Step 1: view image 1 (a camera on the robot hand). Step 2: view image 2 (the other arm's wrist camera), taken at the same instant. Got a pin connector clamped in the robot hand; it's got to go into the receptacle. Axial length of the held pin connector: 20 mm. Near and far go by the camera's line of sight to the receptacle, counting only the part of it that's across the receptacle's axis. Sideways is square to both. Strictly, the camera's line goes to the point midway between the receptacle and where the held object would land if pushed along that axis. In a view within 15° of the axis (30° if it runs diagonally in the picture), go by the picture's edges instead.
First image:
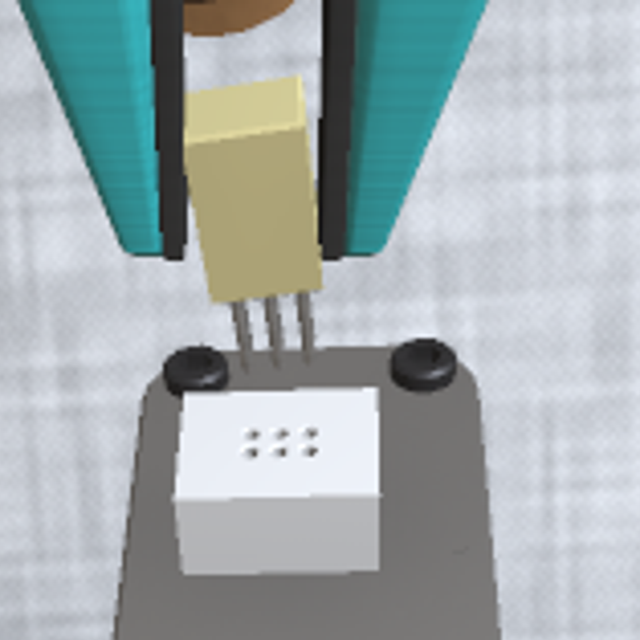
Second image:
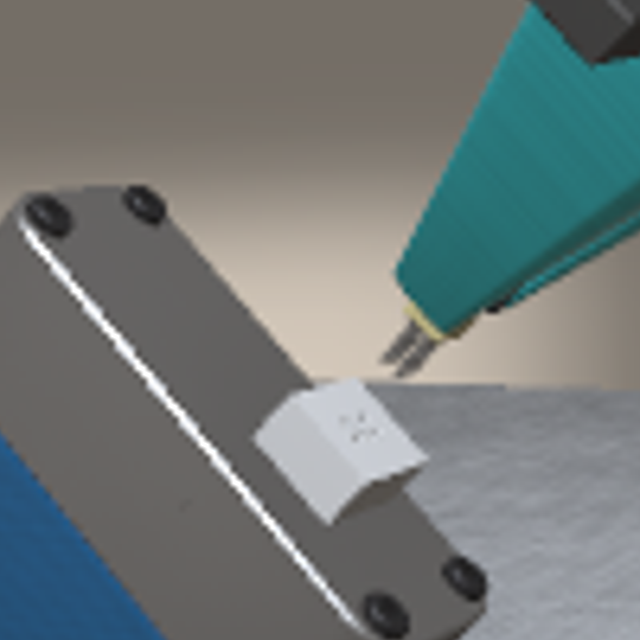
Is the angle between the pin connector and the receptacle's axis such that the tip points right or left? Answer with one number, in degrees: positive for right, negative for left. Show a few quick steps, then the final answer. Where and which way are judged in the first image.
Tip at [278, 354]
20 mm back along its center line: [241, 109]
If it were straight, that would be at [266, 94]
The difference has a component of 25.6 px left
At about 14.28 px/mm, that's 25.6 / 14.28 = 1.8 mm
Its tail end leans asin(1.8 / 20) = 5° that way, so its tip points right
Answer: 5
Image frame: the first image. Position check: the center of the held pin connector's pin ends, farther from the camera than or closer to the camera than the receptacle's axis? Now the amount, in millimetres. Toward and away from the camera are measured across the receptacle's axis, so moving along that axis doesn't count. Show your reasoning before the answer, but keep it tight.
The first image: tip at [278, 354], receptacle at [278, 442]
The second image: tip at [396, 367], receptacle at [361, 428]
Let g be the gap along the axis, d the offset away from the first image's camera, and s the offset to the right in the first image
s ≈ 0.4 mm
In the first image it looks 6.7 mm out along the axis: 0.81 g + 0.58 d = 6.7
In the second image it looks -1.9 mm across the axis (right is positive): 0.98 d - 0.19 s = -1.9
Solving: g = 9.6 mm, d = -1.9 mm
Answer: Closer, 1.9 mm
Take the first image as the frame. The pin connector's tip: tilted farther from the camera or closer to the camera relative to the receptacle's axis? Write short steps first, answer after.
If it were straight, the pin connector would be seen about 57° from end-on
It's seen about 53° from end-on
Its tail end leans 57 - 53 = 4° closer to the camera, so its tip points farther from the camera
Answer: Farther
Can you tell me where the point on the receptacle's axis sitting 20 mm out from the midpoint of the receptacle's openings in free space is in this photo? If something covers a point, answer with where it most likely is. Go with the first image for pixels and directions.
[267, 216]
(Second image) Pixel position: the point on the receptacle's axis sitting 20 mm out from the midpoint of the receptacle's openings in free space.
[459, 322]
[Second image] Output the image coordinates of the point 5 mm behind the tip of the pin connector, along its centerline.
[420, 338]
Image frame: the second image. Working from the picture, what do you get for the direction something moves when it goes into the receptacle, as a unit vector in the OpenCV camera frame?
[-0.58, 0.66, 0.47]
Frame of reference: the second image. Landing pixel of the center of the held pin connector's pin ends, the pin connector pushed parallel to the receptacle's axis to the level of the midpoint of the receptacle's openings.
[350, 418]
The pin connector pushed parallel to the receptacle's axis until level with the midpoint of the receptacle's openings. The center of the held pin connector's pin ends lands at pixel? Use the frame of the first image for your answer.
[283, 455]
